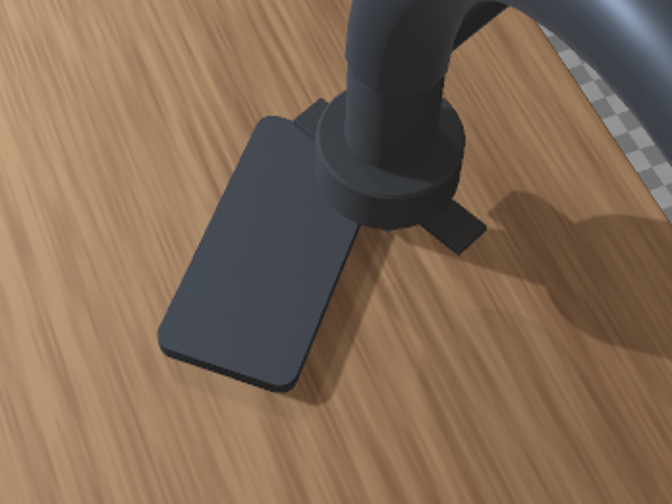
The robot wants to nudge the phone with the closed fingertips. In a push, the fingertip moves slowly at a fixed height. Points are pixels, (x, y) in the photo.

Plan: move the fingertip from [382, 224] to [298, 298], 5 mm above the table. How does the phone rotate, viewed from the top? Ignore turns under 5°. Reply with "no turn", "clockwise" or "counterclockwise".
clockwise
